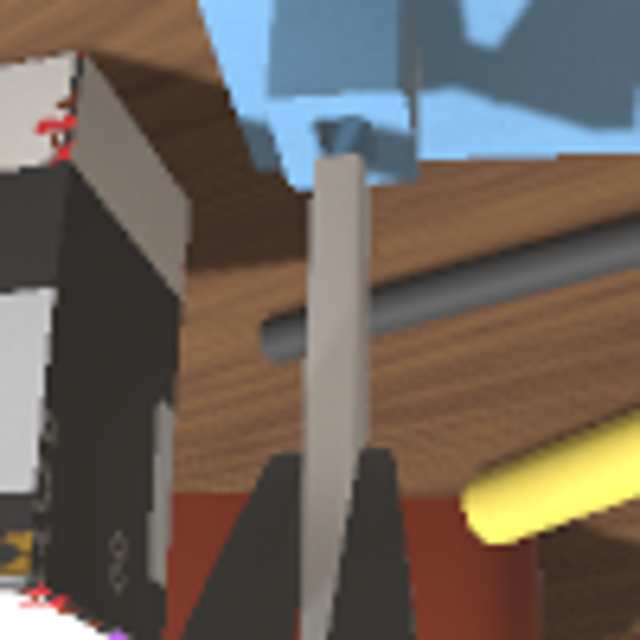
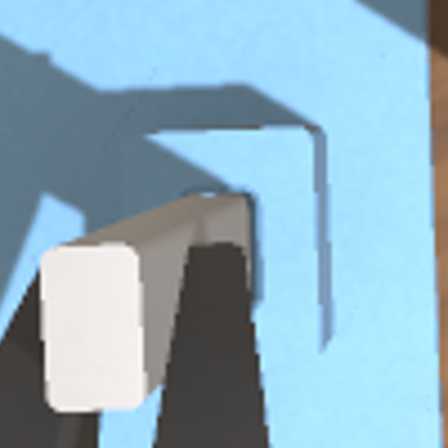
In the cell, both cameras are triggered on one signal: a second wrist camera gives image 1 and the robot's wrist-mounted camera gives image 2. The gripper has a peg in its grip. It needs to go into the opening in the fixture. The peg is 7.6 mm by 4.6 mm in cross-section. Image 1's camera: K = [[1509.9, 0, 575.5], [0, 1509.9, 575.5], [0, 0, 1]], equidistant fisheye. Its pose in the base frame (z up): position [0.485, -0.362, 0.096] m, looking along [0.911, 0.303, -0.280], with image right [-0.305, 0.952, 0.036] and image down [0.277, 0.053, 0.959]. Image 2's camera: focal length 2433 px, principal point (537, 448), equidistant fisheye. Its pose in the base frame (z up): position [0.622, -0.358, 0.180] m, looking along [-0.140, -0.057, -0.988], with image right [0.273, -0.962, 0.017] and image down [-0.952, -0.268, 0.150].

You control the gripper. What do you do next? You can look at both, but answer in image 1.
It's lined up and straight, so slide it straight in.
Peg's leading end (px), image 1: (342, 176)
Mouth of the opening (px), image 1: (344, 142)
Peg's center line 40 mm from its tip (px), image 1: (333, 587)
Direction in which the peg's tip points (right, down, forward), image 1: [-0.04, -0.96, 0.28]
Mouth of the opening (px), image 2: (220, 249)
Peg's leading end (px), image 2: (214, 252)
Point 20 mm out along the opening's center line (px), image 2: (182, 273)
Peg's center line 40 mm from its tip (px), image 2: (121, 310)
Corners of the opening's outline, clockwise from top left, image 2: (182, 193), (253, 190), (258, 306), (187, 308)
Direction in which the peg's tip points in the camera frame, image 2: [-0.02, -0.15, 0.99]
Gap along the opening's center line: 3.9 mm
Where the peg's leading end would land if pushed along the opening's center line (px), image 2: (220, 248)
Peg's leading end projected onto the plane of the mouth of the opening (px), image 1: (344, 142)
